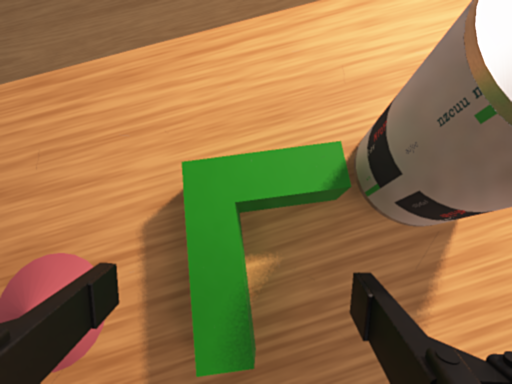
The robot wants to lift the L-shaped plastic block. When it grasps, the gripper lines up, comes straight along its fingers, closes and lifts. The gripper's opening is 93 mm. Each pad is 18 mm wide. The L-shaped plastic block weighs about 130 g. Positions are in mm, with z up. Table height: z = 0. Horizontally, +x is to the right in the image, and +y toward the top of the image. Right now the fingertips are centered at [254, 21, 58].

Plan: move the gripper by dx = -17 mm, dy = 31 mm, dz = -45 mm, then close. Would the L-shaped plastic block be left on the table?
No
